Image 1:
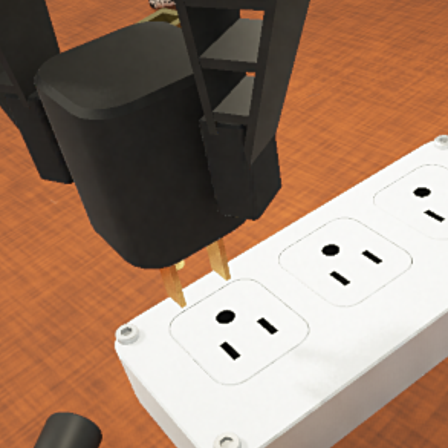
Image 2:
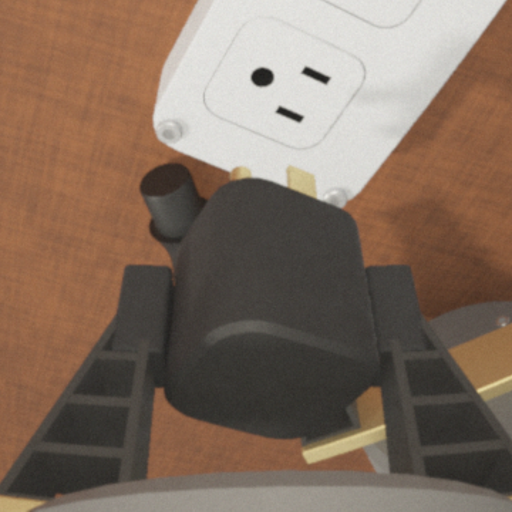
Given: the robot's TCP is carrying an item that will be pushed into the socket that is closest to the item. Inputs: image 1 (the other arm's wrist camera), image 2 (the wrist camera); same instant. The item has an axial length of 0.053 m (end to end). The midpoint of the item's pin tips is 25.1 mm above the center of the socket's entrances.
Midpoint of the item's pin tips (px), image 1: (188, 277)
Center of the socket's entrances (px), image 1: (237, 328)
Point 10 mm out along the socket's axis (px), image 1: (232, 302)
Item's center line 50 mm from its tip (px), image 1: (132, 78)
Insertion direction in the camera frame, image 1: [0.12, 0.67, 0.73]
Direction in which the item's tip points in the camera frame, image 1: [0.12, 0.68, 0.73]
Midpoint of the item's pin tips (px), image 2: (265, 182)
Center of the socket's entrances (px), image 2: (284, 87)
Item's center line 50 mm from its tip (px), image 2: (270, 375)
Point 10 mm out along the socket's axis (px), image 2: (286, 110)
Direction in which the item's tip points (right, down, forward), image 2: [0.02, -0.56, 0.83]
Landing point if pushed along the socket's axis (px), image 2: (263, 115)
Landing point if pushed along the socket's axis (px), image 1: (208, 345)
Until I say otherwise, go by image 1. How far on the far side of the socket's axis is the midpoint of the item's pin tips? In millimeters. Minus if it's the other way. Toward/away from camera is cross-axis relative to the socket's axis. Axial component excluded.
-3.6
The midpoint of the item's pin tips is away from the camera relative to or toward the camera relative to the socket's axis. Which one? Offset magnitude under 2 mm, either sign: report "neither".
Toward
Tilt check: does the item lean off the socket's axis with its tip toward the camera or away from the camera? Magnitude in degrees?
Toward, 0.1°
